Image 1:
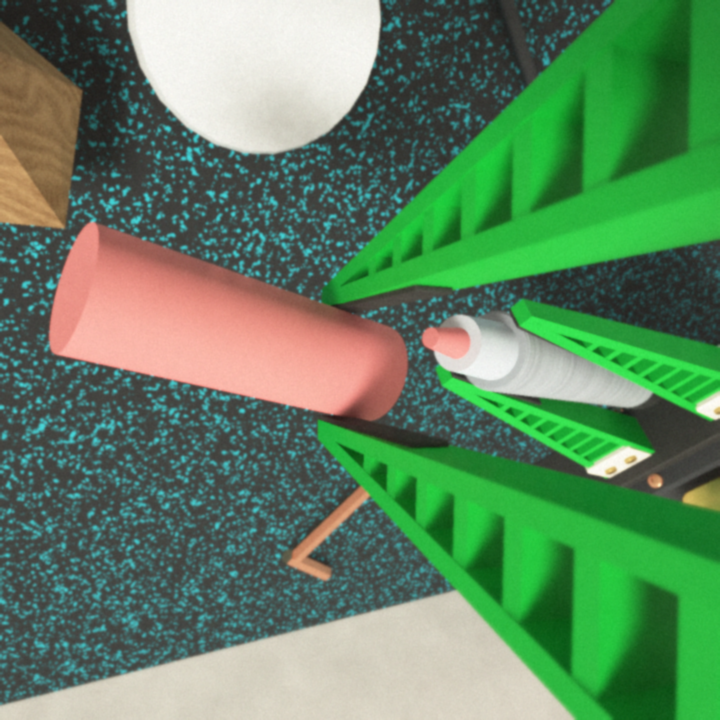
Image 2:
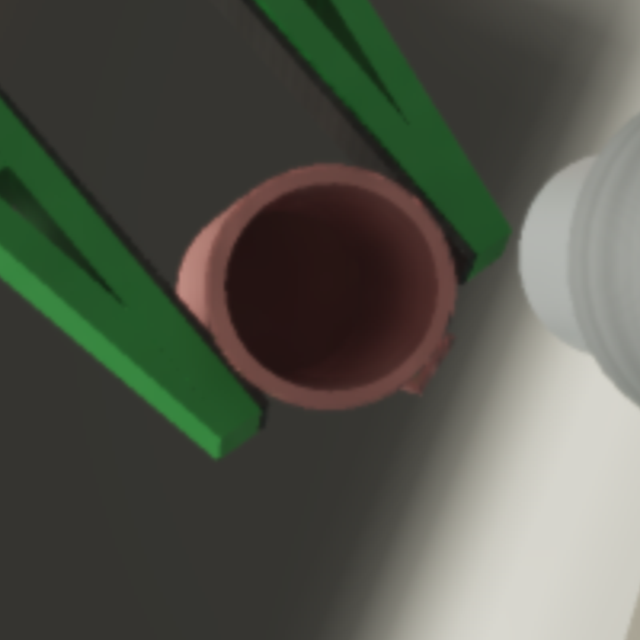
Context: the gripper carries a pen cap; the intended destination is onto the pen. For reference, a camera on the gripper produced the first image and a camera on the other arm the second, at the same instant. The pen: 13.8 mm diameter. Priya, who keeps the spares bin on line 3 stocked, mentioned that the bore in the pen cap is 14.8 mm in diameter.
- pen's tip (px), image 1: [430, 337]
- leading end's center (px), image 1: [374, 373]
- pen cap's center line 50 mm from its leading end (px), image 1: [87, 291]
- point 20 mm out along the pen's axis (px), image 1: [364, 323]
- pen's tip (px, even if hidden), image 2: [554, 253]
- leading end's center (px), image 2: [333, 287]
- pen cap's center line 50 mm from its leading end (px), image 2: [275, 292]
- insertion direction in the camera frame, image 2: [0.51, 0.03, -0.86]
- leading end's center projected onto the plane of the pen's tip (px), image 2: [421, 296]
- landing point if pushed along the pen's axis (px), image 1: [437, 381]
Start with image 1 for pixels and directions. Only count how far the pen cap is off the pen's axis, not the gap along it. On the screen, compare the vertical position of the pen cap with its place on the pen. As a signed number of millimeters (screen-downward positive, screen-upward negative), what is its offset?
+8.5 mm
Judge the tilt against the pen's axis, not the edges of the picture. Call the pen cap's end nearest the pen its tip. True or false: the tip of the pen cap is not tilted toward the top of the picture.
True
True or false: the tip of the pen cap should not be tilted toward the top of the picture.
False
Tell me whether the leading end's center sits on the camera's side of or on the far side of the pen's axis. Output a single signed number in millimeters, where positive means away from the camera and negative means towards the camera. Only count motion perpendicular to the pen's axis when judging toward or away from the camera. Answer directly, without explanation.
-3.7
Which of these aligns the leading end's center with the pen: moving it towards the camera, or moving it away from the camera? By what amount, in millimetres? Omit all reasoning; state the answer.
away, 3.7 mm
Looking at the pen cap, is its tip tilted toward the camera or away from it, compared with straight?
toward
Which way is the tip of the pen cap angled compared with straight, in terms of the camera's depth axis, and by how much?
Toward the camera, 8°
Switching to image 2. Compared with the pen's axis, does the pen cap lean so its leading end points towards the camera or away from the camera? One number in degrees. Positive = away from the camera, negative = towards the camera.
-10
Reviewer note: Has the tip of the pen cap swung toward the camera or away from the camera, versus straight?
The tip has swung 10° toward the camera.
